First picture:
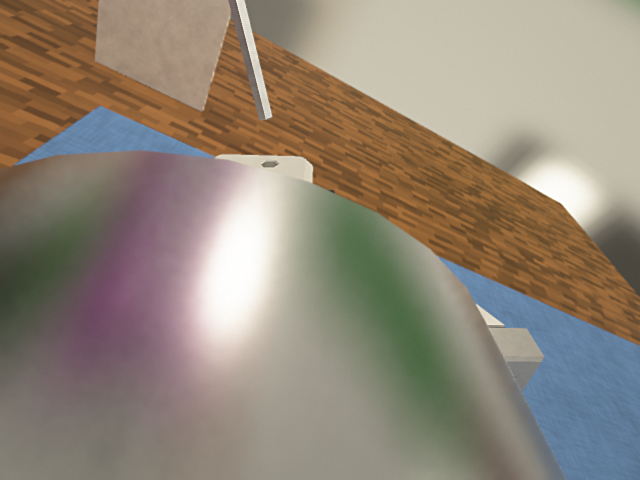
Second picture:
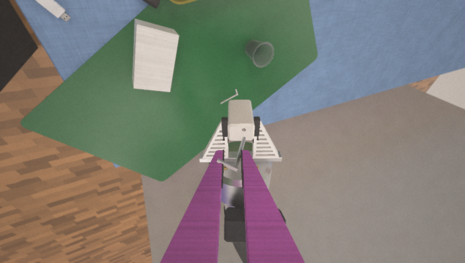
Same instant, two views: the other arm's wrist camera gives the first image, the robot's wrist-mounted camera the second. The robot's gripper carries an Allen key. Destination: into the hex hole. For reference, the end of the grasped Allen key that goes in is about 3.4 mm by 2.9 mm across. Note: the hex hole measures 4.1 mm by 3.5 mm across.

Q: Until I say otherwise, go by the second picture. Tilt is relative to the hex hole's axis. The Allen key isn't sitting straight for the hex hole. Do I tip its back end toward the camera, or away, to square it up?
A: Away

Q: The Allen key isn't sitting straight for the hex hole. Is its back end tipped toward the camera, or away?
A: Toward

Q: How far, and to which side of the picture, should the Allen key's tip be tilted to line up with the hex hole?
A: 11° to the left
